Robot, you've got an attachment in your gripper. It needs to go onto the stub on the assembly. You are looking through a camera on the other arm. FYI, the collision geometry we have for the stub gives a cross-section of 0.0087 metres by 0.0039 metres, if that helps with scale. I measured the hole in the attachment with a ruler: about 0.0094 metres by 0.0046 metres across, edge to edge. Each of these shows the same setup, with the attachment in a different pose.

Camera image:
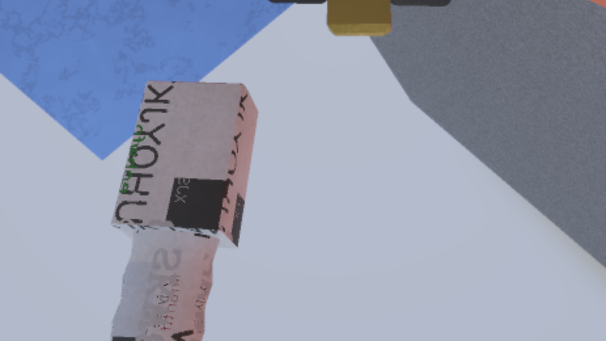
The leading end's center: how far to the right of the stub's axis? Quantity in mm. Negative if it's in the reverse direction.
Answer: -22

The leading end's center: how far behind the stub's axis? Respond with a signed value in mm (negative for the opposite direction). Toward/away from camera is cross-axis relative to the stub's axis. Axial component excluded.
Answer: +17
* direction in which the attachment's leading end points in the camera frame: [0.09, -0.85, 0.52]
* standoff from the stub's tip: 6 mm

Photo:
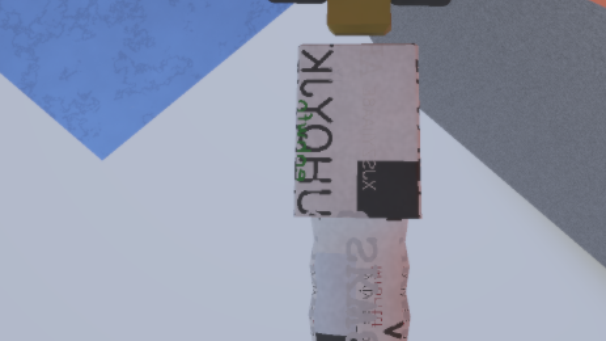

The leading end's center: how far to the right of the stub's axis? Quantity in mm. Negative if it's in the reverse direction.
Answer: 0

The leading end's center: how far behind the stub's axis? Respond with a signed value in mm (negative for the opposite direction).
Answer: 0
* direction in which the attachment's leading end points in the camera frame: [0.01, -0.96, 0.27]
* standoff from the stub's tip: 2 mm

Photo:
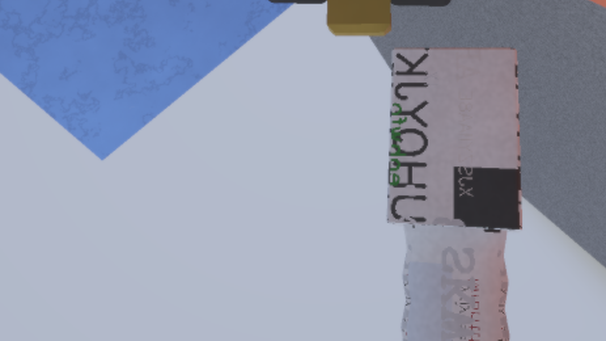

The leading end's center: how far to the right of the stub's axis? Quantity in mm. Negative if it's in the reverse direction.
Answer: +13

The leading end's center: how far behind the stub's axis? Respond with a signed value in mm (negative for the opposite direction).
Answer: 0
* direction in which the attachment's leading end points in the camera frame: [0.06, -0.94, 0.33]
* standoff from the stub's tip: 4 mm

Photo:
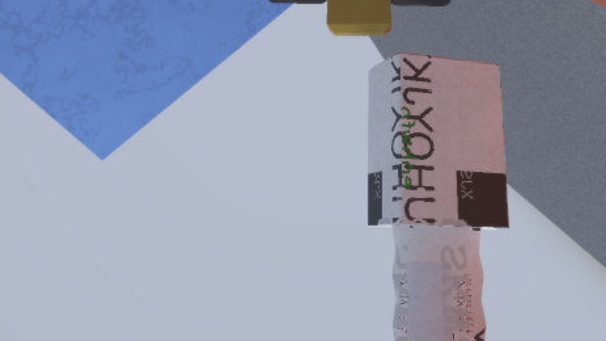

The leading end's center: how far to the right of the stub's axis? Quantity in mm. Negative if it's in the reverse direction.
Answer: +10

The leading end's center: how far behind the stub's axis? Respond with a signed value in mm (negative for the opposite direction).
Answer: +5
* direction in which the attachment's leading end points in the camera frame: [0.02, -0.94, 0.33]
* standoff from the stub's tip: 4 mm

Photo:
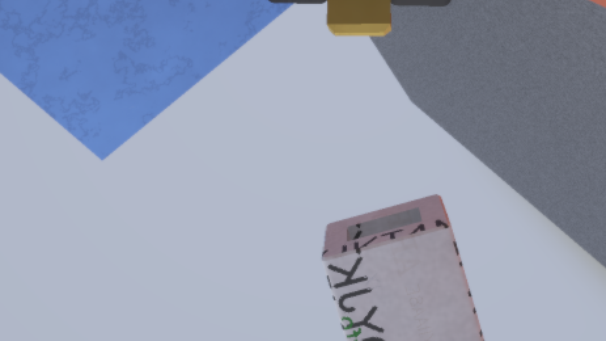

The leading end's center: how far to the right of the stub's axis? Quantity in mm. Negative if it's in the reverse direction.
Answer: +3

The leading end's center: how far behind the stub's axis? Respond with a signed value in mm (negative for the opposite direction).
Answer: -3
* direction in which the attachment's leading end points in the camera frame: [-0.28, -0.96, -0.06]
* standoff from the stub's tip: 25 mm

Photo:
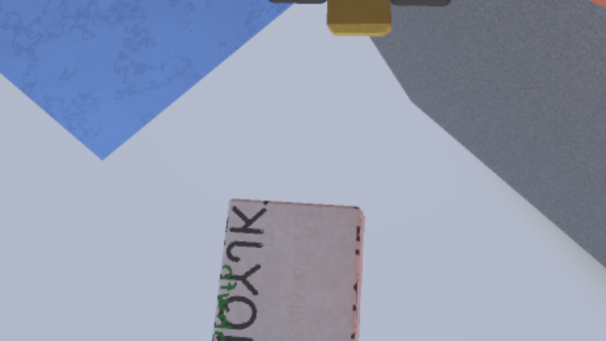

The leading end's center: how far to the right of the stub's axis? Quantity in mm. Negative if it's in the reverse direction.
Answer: -7

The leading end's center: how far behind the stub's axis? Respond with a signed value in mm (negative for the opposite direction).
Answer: -3
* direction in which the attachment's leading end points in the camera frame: [0.07, -0.93, 0.37]
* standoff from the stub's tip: 23 mm

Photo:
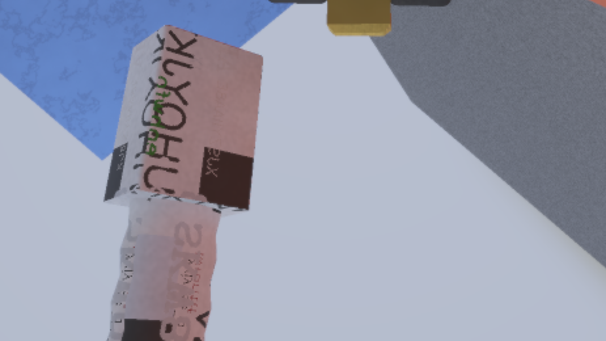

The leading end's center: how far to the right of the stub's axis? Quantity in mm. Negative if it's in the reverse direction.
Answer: -22

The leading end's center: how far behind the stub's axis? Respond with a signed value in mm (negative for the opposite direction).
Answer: +6
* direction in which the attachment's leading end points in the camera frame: [0.04, -0.89, 0.46]
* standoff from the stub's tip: 2 mm

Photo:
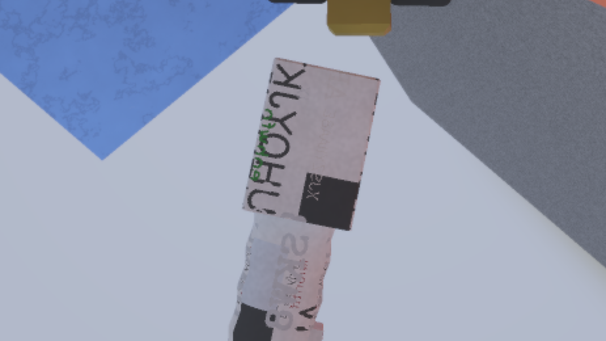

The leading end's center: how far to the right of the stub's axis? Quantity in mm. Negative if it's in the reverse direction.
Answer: -5

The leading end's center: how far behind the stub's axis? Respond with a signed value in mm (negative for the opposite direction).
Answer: +9
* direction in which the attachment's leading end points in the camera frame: [0.20, -0.98, 0.09]
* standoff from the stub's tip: 3 mm
